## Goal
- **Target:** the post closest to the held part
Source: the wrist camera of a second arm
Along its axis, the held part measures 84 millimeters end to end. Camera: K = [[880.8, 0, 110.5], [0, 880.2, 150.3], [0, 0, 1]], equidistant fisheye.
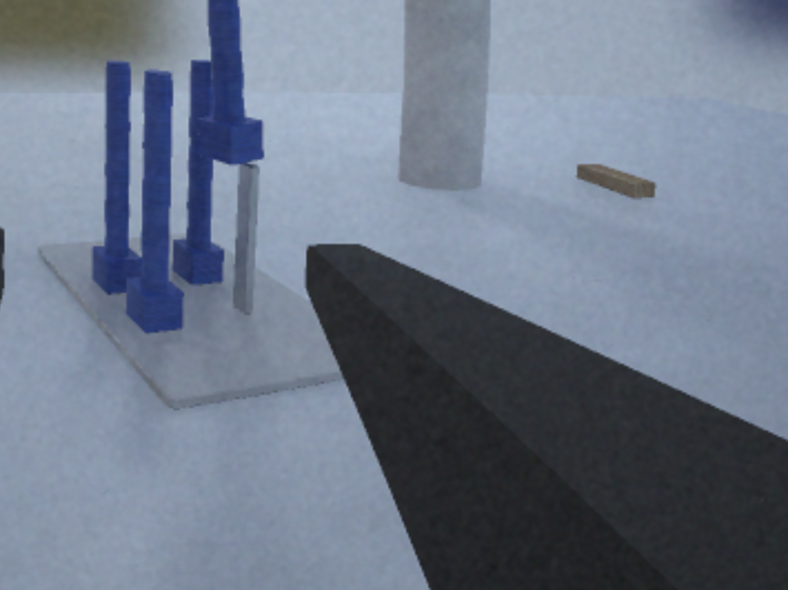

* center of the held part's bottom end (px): x=231, y=156
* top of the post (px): x=249, y=162
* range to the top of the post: 29.6 cm
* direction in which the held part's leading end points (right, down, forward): [0.08, 0.97, 0.23]
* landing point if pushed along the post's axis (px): x=230, y=162
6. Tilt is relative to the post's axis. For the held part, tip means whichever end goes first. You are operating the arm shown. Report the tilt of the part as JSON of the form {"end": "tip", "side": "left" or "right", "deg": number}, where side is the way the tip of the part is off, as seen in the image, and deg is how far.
{"end": "tip", "side": "right", "deg": 4}
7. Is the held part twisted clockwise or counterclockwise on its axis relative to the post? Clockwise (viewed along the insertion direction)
counterclockwise
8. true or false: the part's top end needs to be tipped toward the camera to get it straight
false
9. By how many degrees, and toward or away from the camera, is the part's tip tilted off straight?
4 degrees, away from the camera.
